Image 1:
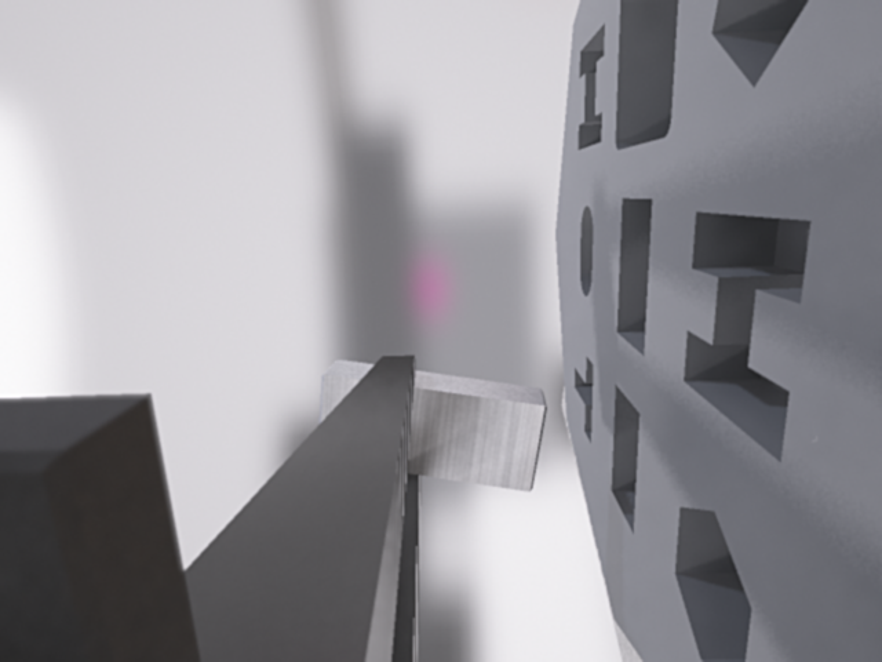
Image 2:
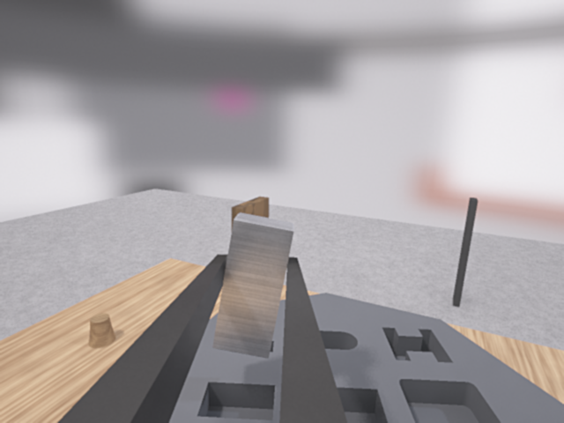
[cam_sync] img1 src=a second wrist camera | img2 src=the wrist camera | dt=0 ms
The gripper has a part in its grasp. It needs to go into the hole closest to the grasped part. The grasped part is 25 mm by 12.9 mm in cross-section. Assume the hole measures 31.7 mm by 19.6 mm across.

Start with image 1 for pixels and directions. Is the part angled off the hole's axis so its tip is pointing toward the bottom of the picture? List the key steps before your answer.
Tip at (538, 439)
50 mm back along its center line: (359, 413)
If it were straight, that would be at (357, 443)
The difference has a component of 30.4 px toward the top of the picture
At about 3.64 px/mm, that's 30.4 / 3.64 = 8.4 mm
Its tail end leans asin(8.4 / 50) = 10° that way, so its tip points toward the bottom of the picture
=> yes

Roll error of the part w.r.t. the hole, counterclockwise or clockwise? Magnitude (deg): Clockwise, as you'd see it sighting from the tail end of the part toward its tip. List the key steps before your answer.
Across its tip, its midline runs from (531, 477) to (545, 399)
Matched to the hole, that would run from (531, 477) to (545, 399)
So it's rolled about 0°
=> 0 deg

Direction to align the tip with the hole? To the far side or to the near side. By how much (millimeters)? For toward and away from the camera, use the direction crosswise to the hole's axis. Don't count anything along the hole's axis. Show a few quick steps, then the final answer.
Image 1: tip at (538, 439), hole at (624, 456)
Image 2: tip at (242, 346), hole at (238, 399)
Let g be the gap along the axis, d the offset away from image 1's camera, and s the offset downward in image 1
s ≈ -4.7 mm
In image 1 it looks 21.9 mm out along the axis: 0.96 g + 0.27 d = 21.9
In image 2 it looks 21.4 mm out along the axis: 0.73 g + 0.65 d - 0.21 s = 21.4
Solving: g = 20.4 mm, d = 8.5 mm
=> near side, 8.5 mm

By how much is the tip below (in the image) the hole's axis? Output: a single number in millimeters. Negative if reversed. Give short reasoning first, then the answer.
Tip at (538, 439), hole at (624, 456)
Gap along the axis ≈ 20.3 mm
Pushed straight in, it lands at (613, 437)
Its miss has a component of 18.4 px toward the top of the picture
Scale that way ≈ 3.91 px/mm
Offset = 18.4 / 3.91 = 4.7 mm
=> -4.7
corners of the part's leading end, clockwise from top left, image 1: (543, 392), (547, 408), (533, 488), (530, 467)
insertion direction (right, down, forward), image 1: [1.00, -0.03, -0.04]
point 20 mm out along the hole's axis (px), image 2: (238, 361)
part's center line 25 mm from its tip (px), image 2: (251, 295)
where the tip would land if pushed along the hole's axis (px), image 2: (242, 383)

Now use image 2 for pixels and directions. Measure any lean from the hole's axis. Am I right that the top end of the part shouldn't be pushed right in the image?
Yes

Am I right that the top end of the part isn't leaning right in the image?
No
